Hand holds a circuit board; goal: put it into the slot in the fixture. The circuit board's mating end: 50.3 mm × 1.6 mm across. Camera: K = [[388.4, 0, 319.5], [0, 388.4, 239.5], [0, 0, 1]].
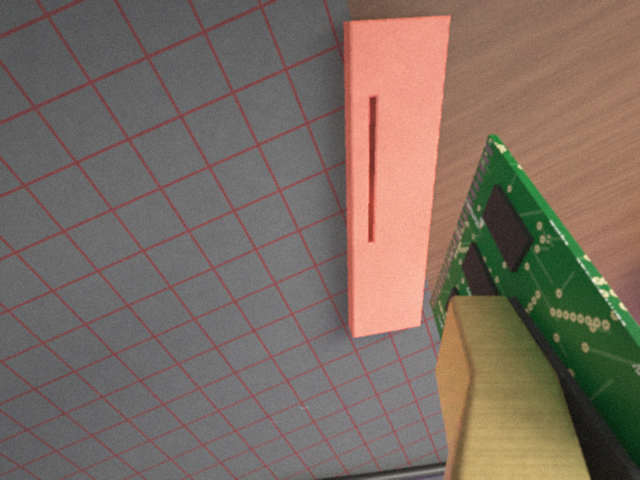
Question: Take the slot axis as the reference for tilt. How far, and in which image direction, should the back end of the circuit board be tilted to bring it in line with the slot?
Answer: 9° to the right
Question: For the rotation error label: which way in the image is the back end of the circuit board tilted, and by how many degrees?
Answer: Left, 9°
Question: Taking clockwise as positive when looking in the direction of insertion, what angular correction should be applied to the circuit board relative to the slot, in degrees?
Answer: -3°
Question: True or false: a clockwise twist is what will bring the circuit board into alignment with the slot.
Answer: False
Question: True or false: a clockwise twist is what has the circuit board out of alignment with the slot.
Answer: True
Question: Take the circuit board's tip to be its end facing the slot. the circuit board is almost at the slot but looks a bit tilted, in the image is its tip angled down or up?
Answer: its tip is angled up.
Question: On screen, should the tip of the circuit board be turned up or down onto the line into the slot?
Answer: down
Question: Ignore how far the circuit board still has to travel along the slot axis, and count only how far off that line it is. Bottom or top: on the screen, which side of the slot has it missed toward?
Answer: top
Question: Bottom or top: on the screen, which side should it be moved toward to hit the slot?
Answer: bottom
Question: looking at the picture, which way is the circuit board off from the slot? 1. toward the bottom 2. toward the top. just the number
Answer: 2
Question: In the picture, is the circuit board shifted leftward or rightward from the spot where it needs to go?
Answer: It's shifted rightward.
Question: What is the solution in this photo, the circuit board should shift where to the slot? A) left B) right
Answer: A
